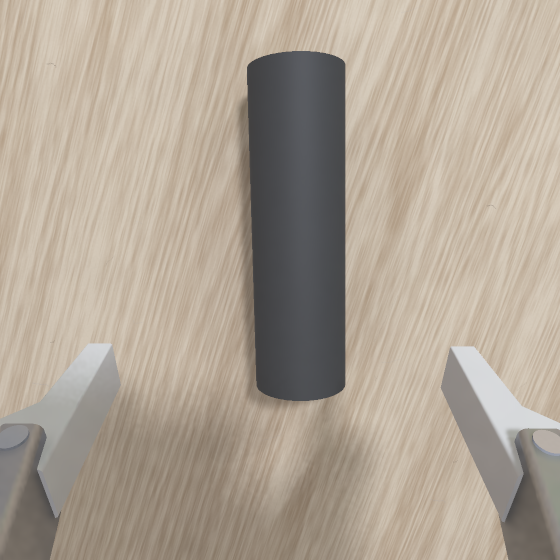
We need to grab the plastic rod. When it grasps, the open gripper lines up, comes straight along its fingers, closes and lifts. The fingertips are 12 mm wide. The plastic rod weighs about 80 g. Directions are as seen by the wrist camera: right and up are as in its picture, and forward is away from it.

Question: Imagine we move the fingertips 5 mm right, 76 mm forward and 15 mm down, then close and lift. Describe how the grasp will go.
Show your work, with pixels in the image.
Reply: Open fingertips: (200, 365) and (383, 367)
Their height above the table: 6 mm
Way in: clear.
The fingers overlap it by 23 mm from their tips.
Width at the pads: 31 mm
Once gripped, the pads press on it head-on.
Weight: about 80 g
Center of mass: (298, 233)
The pads can hold that.
Answer: It's held firmly, and lifts cleanly.

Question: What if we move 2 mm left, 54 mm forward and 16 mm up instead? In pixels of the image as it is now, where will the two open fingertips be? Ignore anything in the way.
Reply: (169, 286) and (380, 287)

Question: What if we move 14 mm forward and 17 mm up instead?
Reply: (137, 287) and (423, 290)

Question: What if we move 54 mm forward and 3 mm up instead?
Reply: (175, 326) and (385, 327)

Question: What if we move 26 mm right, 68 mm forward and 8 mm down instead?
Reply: (255, 350) and (447, 352)

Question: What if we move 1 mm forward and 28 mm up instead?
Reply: (118, 236) and (443, 238)

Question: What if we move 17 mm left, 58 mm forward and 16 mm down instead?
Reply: (130, 378) and (335, 380)

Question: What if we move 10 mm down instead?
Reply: (118, 413) and (446, 416)
